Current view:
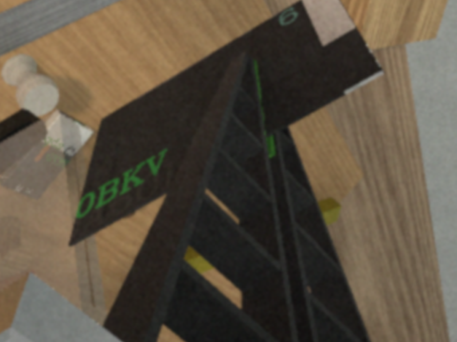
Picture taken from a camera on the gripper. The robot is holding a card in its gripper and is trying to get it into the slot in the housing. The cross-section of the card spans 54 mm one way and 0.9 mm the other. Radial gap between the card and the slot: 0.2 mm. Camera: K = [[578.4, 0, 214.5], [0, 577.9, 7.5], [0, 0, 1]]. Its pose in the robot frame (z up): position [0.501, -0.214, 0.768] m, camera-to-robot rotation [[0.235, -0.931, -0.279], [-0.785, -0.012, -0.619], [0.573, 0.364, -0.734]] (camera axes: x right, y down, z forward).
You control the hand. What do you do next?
Tilt the card's back end 6° farther from the camera, pivoting on its tip. Roll it 22° counterclockwise, as seen from its back end. Shift the card 7.1 mm down in the image and 6.2 mm closer to the camera. Then slide it straight in.
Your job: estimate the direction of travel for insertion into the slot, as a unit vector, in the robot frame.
[-0.69, 0.61, -0.38]
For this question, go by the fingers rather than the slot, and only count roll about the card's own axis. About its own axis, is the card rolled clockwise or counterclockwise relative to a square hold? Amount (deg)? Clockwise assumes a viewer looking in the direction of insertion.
0°
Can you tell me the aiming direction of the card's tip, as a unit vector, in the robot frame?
[-0.73, 0.53, -0.43]
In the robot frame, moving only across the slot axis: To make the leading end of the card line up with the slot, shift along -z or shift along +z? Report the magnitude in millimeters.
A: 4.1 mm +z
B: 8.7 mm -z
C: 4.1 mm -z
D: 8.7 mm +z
D
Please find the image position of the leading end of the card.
(87, 173)
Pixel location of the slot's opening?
(80, 206)
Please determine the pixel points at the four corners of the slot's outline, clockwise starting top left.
(69, 131), (72, 133), (94, 302), (91, 301)
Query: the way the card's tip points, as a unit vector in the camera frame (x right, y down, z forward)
[-0.84, 0.52, 0.19]
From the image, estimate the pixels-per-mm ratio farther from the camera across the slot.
1.7
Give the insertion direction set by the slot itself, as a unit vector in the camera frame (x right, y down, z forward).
[-0.86, 0.50, 0.09]
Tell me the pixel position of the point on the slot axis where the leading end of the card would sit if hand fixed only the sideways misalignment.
(90, 201)
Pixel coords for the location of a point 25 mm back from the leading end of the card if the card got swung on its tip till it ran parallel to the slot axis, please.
(162, 132)
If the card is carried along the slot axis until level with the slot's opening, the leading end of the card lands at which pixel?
(78, 178)
